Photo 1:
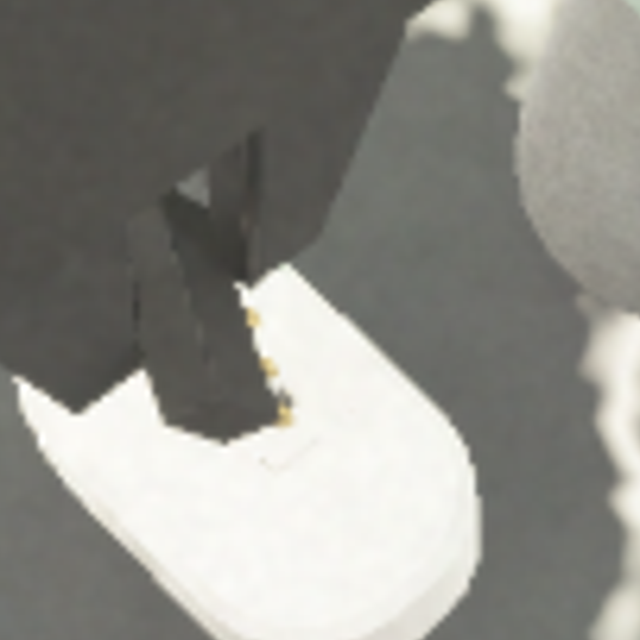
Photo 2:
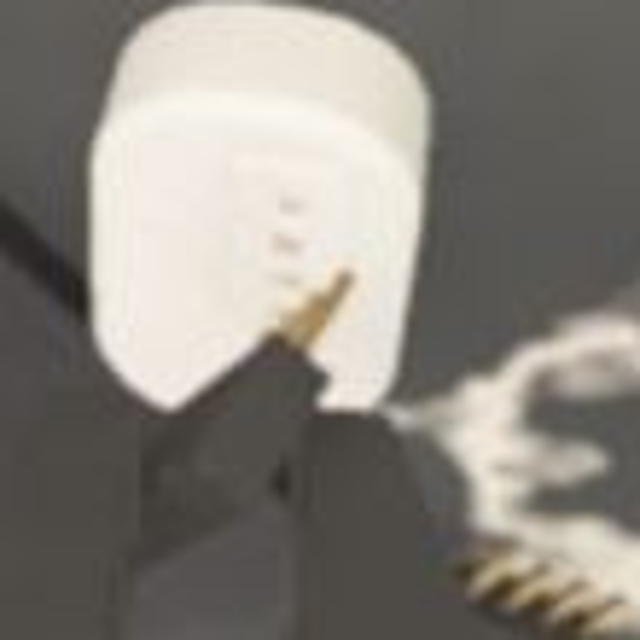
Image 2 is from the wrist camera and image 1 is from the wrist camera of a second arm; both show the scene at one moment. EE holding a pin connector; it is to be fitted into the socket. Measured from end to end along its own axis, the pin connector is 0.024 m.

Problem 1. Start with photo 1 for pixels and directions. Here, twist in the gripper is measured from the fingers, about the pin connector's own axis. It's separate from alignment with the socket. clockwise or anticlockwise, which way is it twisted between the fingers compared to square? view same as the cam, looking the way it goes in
clockwise
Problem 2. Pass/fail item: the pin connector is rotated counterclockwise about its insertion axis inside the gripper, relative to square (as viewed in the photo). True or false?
False
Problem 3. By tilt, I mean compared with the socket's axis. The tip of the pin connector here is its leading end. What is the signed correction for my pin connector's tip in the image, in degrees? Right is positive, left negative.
-19.1°
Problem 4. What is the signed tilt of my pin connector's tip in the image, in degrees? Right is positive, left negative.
19.1°
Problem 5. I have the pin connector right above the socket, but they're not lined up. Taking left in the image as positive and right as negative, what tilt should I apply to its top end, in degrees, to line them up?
-19.1°
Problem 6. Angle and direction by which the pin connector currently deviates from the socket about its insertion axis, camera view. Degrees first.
26.3° clockwise
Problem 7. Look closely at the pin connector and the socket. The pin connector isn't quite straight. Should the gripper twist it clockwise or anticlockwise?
anticlockwise
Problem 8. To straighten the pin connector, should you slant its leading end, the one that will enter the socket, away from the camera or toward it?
toward
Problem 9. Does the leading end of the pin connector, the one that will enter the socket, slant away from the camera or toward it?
away
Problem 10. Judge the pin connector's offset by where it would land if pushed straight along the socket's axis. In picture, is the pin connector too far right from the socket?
Yes
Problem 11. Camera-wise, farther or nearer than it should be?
Nearer
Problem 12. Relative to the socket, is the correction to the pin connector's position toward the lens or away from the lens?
Away from the lens
